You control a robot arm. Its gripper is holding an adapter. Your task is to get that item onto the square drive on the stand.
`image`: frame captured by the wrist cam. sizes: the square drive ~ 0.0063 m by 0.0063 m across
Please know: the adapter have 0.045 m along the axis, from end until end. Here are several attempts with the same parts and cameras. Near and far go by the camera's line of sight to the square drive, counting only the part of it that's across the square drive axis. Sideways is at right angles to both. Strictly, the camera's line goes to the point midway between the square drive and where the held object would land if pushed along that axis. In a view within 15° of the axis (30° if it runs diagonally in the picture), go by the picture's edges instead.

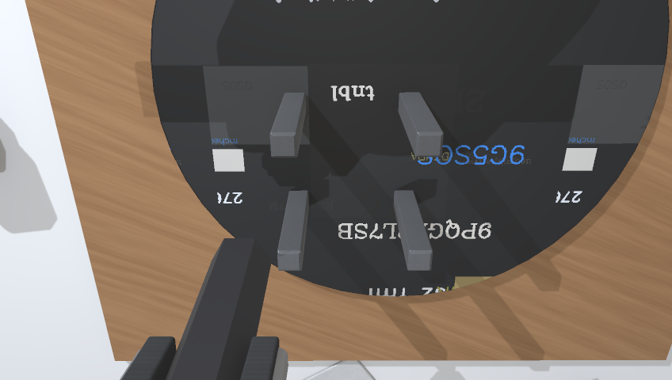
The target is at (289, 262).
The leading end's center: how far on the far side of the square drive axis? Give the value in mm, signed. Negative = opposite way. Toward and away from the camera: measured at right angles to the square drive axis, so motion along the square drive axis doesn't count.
-3

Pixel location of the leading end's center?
(242, 259)

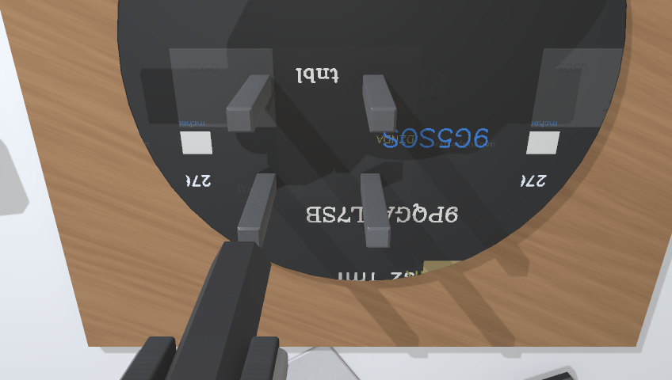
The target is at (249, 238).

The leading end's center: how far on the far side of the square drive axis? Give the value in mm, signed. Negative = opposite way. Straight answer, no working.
0

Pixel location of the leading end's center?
(241, 263)

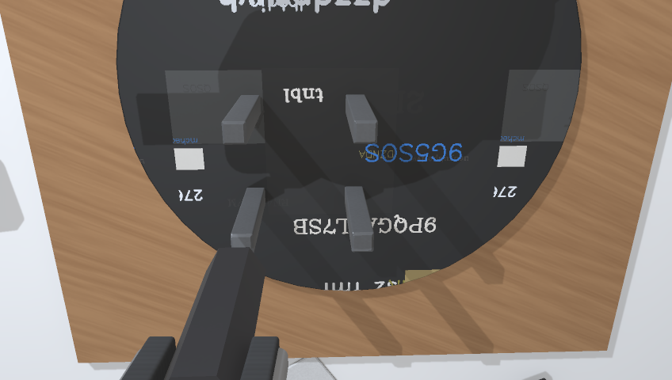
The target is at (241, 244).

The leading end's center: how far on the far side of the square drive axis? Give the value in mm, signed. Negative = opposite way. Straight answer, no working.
-3

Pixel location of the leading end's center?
(236, 269)

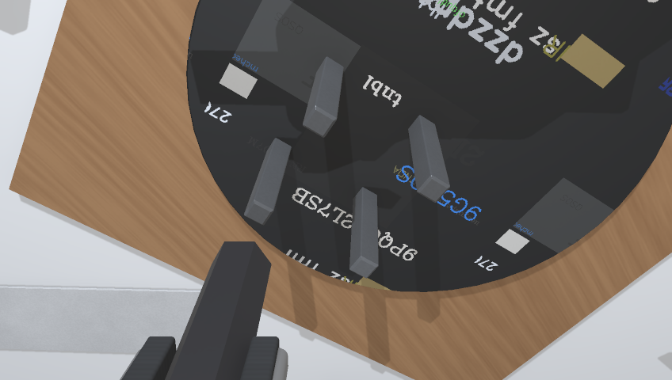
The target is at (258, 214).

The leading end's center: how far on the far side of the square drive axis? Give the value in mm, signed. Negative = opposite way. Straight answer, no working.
2

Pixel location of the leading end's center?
(241, 263)

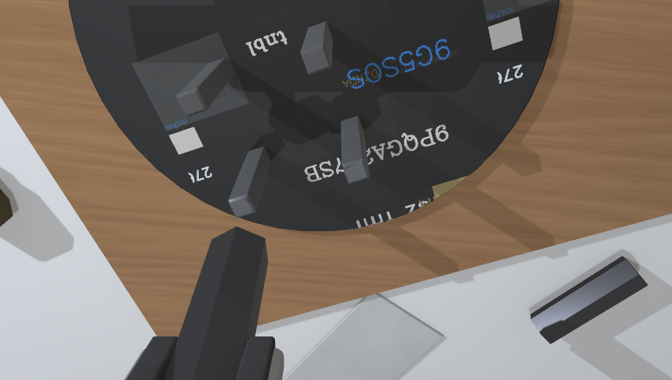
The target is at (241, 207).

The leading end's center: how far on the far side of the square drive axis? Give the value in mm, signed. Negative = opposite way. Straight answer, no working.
-3

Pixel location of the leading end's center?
(240, 250)

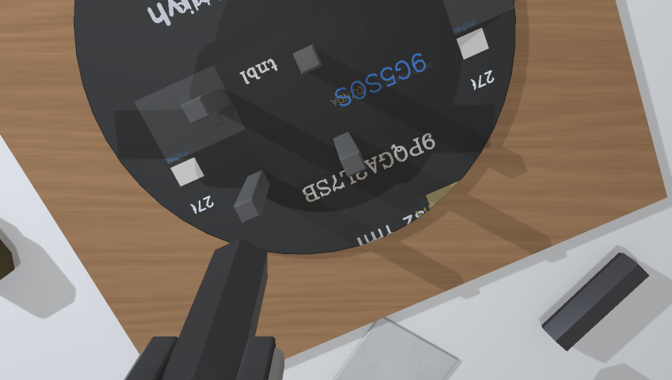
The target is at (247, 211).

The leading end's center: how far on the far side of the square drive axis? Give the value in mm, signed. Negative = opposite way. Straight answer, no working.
4

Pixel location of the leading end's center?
(241, 263)

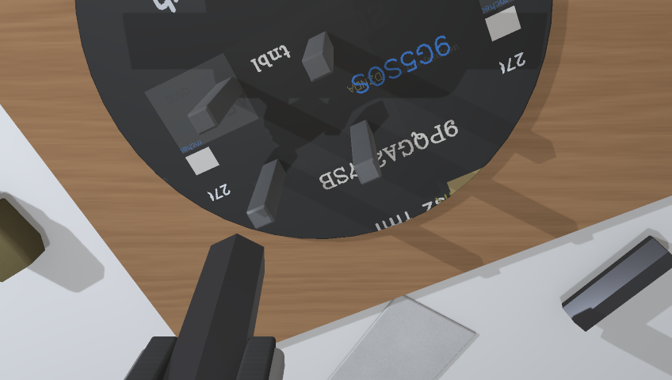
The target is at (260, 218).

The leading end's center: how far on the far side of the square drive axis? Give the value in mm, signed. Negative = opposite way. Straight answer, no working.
-2

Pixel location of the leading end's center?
(238, 258)

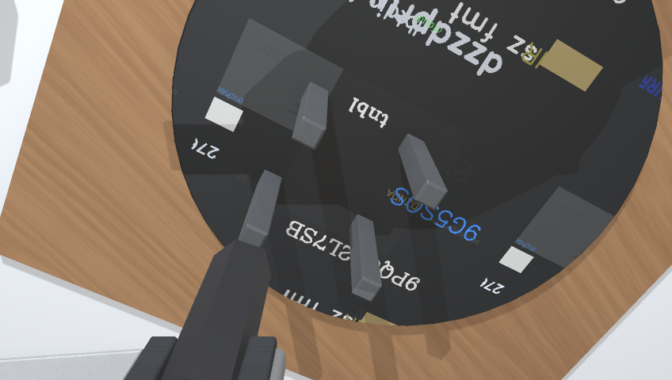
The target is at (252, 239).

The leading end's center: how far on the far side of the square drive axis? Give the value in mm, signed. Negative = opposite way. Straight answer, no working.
2

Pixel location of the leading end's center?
(242, 264)
